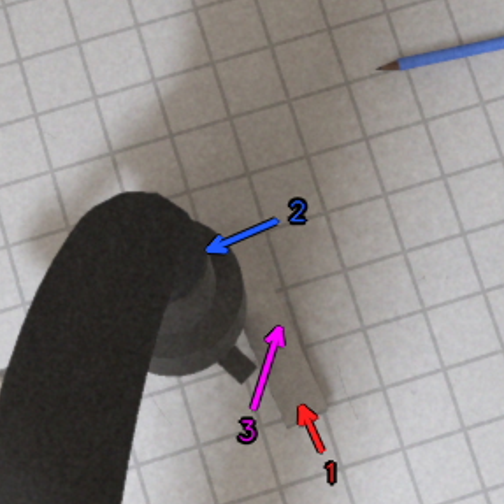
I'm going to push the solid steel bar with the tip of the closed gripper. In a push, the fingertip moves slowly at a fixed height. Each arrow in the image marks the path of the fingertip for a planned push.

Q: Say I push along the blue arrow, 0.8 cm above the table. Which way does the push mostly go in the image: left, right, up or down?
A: left

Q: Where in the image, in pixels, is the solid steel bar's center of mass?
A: (264, 322)

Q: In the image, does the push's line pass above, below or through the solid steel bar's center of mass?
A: Above it

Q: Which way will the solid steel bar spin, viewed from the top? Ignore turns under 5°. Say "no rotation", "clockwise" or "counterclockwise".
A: counterclockwise
